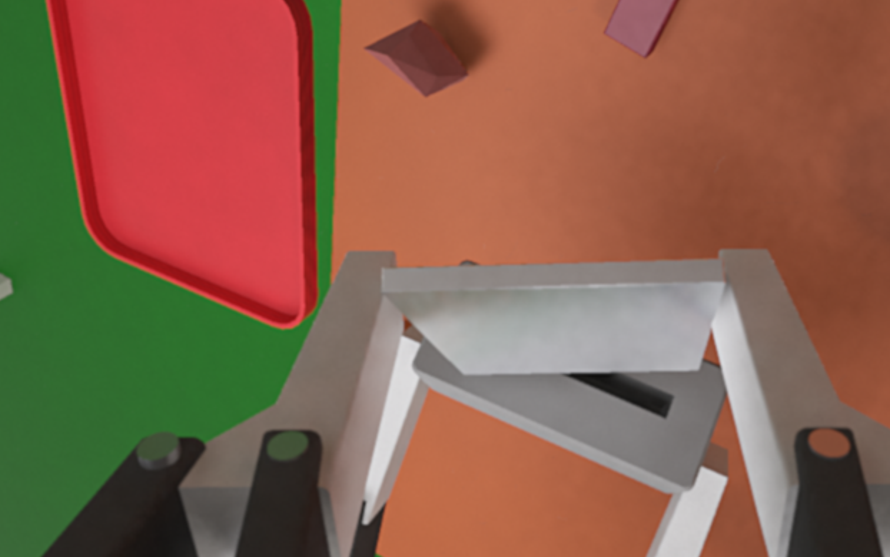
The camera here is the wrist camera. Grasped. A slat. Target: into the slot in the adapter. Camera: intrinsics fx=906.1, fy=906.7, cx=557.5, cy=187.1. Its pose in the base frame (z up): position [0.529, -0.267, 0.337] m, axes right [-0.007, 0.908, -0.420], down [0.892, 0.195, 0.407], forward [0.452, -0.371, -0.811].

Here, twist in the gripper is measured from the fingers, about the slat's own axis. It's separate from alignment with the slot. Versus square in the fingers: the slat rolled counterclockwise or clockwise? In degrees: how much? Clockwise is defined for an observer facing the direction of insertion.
0°
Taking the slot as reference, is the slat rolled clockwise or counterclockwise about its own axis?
counterclockwise
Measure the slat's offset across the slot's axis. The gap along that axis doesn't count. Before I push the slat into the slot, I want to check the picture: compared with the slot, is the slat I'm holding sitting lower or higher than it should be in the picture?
lower
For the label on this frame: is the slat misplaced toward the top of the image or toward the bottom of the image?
Bottom
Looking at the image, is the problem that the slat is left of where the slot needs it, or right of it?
It's right of it.
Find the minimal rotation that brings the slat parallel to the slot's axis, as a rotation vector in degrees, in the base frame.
[-3, 1, -4]
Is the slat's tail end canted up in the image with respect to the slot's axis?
yes
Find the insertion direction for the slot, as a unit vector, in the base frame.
[0.72, -0.29, -0.63]
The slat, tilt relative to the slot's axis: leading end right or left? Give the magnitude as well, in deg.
right, 5°
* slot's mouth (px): (559, 359)
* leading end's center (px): (579, 363)
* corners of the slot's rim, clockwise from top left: (457, 303), (675, 395), (666, 419), (447, 324)
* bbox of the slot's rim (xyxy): [447, 303, 675, 419]
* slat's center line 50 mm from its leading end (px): (561, 306)
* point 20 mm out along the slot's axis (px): (559, 345)
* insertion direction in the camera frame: [0.00, 0.33, 0.94]
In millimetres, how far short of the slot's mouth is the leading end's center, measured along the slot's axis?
Can't tell exactly from nearly end-on: about 0 to 11 mm. A side view would settle it.
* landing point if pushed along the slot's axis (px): (579, 365)
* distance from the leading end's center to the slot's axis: 4.6 mm
